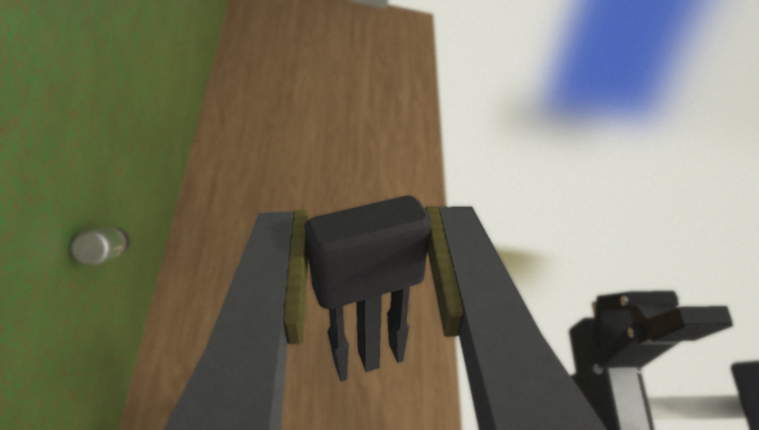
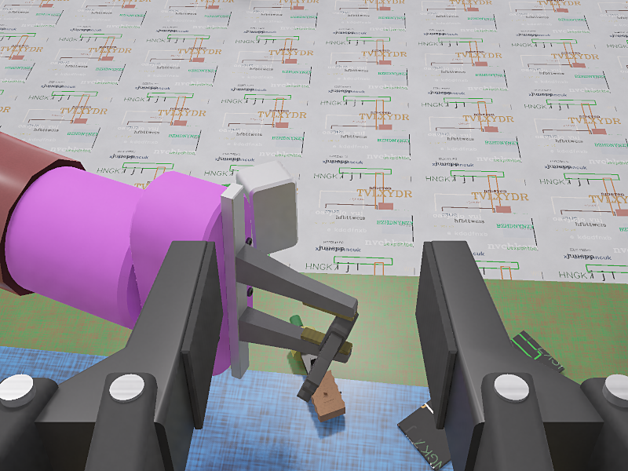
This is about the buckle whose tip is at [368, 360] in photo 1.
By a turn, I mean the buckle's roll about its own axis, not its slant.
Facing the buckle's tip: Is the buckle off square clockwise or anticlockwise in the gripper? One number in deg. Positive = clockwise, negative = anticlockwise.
+17

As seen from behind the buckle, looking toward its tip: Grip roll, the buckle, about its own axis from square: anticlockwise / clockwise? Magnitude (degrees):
17° anticlockwise

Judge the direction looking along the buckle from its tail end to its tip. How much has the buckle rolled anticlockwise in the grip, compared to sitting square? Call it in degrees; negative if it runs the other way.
+17

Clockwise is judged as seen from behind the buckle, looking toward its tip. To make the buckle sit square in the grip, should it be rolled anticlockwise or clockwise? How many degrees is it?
17° clockwise
